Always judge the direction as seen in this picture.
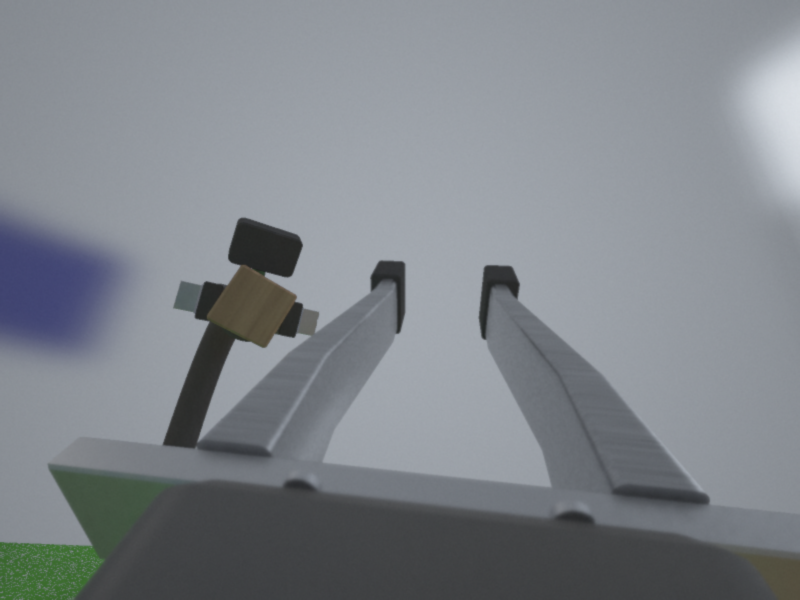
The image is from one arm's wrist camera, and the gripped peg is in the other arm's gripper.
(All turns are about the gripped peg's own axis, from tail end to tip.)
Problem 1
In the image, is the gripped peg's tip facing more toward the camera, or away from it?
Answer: toward
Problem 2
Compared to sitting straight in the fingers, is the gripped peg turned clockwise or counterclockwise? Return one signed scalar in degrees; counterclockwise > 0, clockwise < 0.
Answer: -17
